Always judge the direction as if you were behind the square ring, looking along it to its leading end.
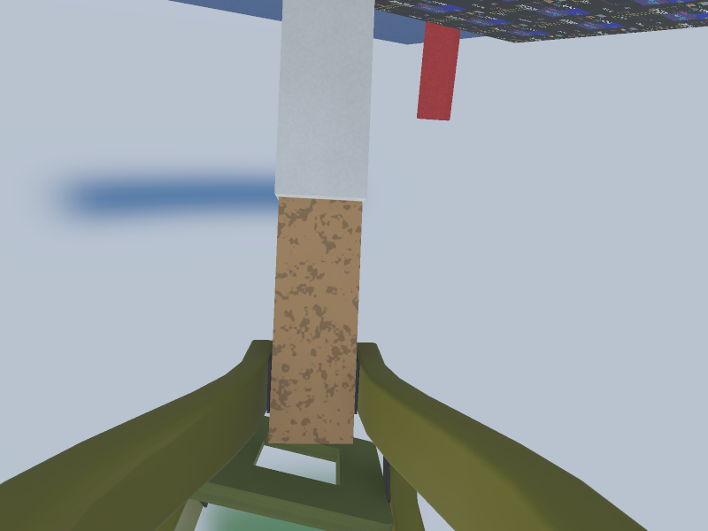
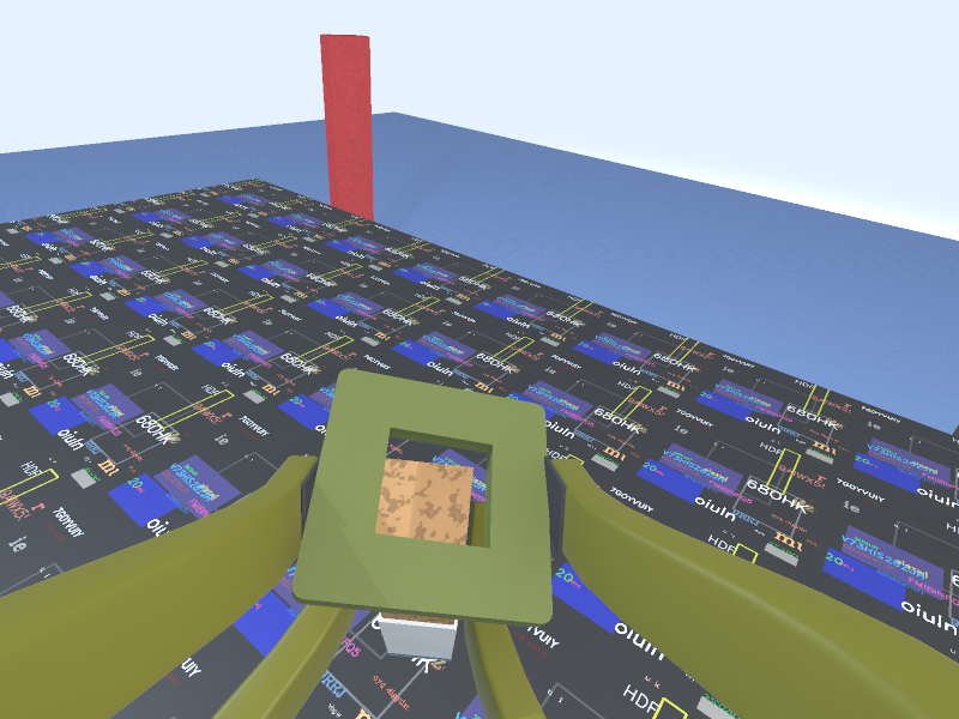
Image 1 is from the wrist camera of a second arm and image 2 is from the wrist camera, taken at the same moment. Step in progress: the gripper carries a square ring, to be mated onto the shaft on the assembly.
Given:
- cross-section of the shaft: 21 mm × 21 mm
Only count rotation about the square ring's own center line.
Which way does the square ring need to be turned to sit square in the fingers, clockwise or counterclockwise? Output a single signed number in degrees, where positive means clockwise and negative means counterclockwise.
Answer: -3
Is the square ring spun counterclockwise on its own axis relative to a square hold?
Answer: No
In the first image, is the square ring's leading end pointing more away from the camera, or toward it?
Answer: Toward
